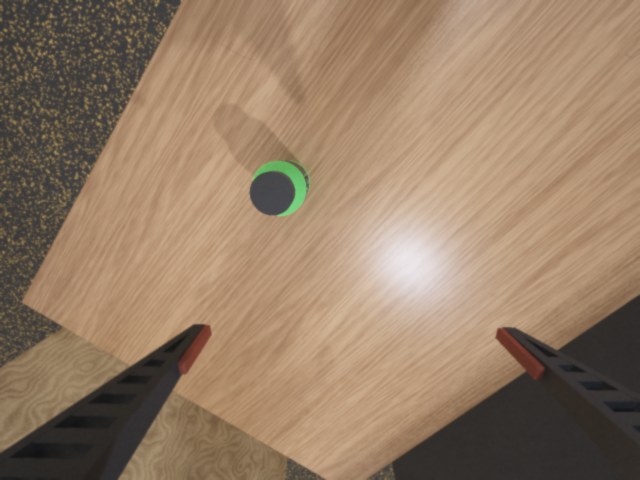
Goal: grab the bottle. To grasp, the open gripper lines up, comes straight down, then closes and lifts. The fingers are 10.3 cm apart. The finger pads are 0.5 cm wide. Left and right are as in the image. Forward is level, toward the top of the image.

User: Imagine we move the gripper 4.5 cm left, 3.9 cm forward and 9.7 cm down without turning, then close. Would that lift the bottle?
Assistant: Yes

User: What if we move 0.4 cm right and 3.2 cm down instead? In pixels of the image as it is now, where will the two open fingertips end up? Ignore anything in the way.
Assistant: [248, 286] and [460, 287]

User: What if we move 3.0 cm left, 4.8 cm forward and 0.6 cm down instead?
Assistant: [109, 196] and [421, 196]

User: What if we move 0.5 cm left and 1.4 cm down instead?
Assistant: [214, 307] and [461, 309]

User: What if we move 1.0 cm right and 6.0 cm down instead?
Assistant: [272, 263] and [446, 264]

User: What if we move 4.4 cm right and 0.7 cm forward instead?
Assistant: [331, 315] and [628, 317]

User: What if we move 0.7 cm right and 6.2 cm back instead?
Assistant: [246, 444] and [480, 449]

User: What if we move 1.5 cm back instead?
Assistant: [216, 361] and [486, 364]

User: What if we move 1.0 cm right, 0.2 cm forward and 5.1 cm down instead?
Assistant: [269, 266] and [455, 267]
